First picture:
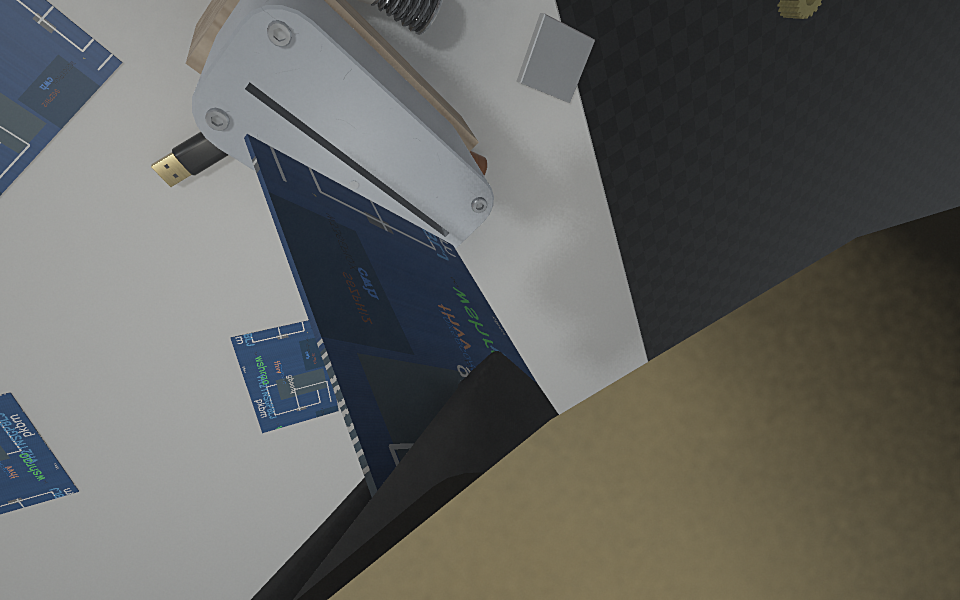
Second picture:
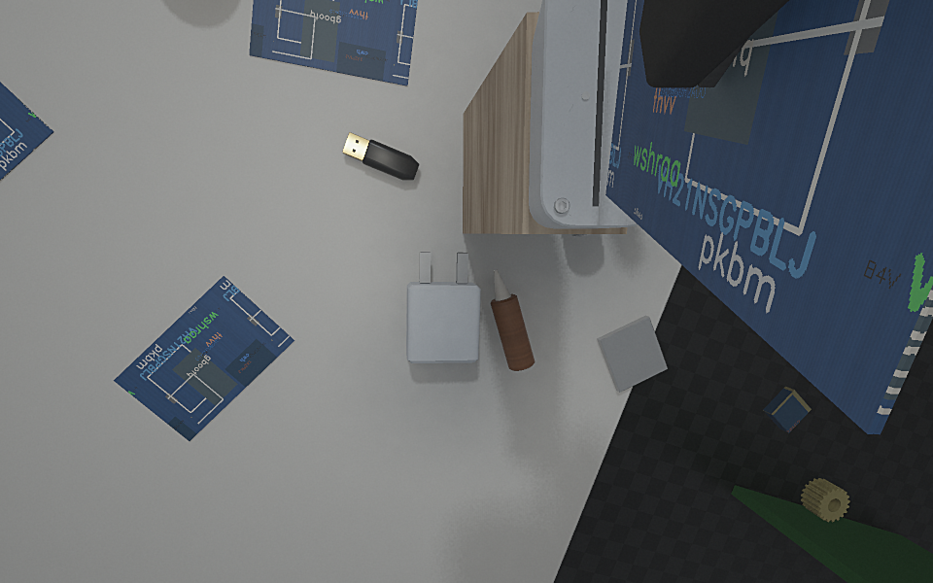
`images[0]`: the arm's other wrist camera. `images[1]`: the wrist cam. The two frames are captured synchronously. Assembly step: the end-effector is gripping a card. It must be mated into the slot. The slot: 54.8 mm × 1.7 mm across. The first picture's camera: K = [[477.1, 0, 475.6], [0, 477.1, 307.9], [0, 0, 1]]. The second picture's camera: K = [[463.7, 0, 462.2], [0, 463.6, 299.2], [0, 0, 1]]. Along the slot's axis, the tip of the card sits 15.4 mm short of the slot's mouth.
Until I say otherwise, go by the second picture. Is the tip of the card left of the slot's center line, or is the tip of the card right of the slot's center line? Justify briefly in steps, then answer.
Leading end at [621, 71], slot at [600, 95]
Gap along the axis ≈ 15.4 mm
Pushed straight in, it lands at [603, 92]
Its miss has a component of 3.5 px right
Scale that way ≈ 4.03 px/mm
Offset = 3.5 / 4.03 = 0.9 mm
Answer: Right
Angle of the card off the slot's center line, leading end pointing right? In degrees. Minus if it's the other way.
0
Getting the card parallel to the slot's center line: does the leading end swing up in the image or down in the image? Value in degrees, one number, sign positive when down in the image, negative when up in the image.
16
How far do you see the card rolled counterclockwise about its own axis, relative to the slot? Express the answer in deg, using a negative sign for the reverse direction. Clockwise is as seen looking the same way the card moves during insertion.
0
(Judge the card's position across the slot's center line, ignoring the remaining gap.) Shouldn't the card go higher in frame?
No
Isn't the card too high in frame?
Yes
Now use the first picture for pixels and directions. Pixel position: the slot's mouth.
[364, 172]
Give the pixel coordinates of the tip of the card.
[372, 203]
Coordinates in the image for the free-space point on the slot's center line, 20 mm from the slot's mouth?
[375, 220]
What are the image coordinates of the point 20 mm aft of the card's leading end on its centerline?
[409, 275]
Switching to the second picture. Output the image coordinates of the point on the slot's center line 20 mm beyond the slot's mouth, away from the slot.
[623, 67]
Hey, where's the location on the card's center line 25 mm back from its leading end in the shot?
[659, 65]
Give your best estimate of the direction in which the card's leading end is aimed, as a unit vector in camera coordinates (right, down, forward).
[0.05, -0.41, 0.91]
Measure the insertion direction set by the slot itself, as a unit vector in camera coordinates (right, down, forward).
[0.05, -0.14, 0.99]
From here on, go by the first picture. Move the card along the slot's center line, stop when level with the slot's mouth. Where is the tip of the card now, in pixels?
[363, 167]
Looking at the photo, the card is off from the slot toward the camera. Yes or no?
Yes
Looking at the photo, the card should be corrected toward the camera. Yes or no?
No
